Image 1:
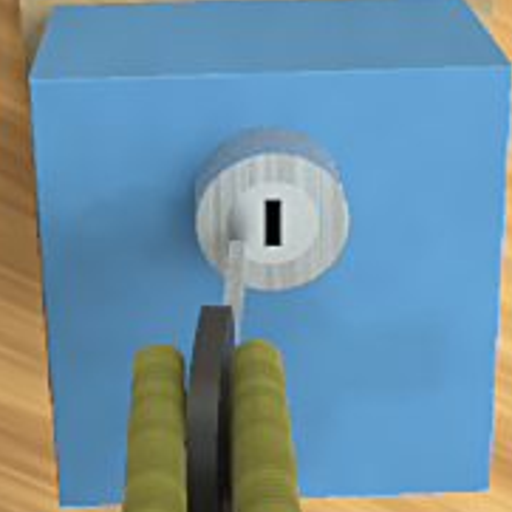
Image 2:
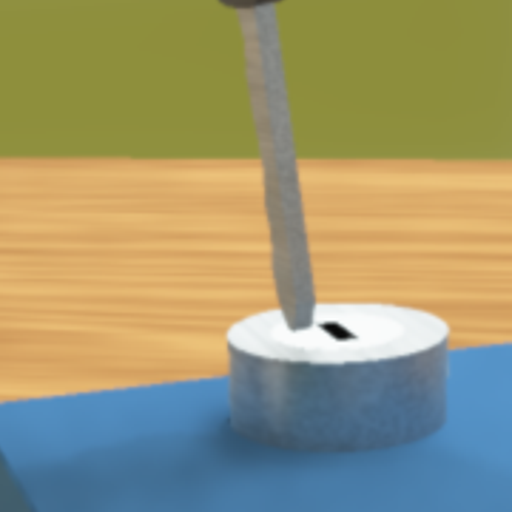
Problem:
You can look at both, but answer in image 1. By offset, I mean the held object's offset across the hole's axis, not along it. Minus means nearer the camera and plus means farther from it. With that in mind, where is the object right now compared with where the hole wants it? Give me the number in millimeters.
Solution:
+3 mm
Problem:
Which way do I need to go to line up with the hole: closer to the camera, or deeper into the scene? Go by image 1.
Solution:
Closer to the camera.
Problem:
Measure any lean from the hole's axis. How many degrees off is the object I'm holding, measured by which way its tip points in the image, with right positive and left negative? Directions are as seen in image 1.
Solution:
6°
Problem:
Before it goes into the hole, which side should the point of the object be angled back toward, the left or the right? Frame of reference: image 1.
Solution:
It should be angled back toward the left.
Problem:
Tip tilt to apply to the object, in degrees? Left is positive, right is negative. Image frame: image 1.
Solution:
+6°
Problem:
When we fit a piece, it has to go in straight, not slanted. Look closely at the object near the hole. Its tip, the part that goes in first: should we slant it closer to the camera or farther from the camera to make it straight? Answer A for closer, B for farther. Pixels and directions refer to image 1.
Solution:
A
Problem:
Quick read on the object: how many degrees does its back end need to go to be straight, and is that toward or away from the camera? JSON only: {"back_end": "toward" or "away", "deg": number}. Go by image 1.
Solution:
{"back_end": "away", "deg": 6}
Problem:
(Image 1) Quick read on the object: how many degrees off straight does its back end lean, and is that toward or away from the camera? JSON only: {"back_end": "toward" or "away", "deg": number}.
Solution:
{"back_end": "toward", "deg": 6}
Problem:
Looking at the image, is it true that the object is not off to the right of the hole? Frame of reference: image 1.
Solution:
Yes
